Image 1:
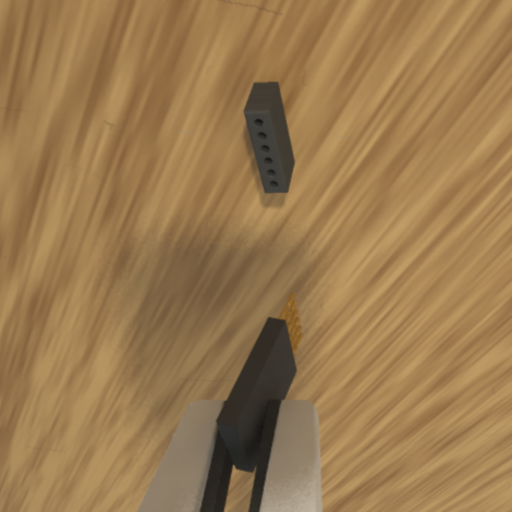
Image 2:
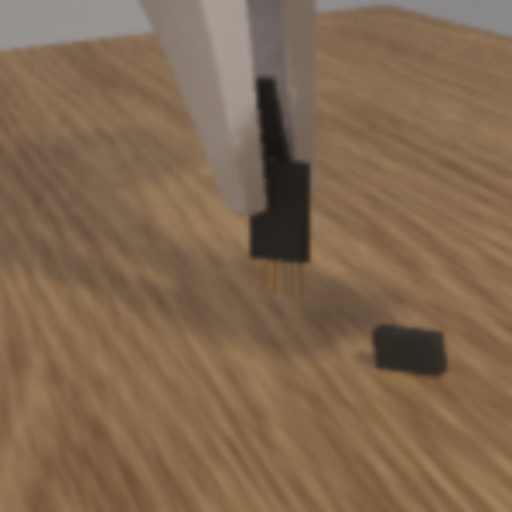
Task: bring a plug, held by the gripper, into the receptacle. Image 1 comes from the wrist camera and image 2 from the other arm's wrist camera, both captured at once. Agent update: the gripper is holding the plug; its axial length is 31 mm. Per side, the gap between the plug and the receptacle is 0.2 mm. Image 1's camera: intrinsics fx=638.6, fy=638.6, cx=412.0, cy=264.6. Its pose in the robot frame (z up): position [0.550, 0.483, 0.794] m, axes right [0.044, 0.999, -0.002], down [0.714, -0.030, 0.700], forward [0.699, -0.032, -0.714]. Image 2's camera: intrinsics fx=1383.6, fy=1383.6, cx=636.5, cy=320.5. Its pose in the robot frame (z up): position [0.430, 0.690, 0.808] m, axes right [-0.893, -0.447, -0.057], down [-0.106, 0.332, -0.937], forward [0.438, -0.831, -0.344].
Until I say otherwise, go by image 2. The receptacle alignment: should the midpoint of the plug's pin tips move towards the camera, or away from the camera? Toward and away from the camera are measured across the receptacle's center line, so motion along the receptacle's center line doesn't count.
towards
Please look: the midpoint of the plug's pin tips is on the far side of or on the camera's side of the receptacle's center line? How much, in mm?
23 mm to the far side
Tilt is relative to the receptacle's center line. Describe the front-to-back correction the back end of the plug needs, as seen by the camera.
Leaning toward the camera
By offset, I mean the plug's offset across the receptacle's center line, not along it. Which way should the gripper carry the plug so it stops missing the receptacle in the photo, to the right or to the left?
It should carry it to the right.
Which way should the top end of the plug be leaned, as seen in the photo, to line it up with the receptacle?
Left
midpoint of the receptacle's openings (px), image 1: x=266, y=155
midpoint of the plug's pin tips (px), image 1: x=297, y=314
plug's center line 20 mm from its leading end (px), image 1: x=259, y=395
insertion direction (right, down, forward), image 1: [0.00, -0.70, 0.71]
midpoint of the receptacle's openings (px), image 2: x=406, y=329
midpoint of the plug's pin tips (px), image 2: x=279, y=293
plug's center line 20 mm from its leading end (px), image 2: x=279, y=208
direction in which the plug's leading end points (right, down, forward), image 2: [-0.04, 0.99, 0.15]
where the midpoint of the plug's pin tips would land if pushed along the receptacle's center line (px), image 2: x=282, y=313
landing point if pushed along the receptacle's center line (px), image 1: x=300, y=297
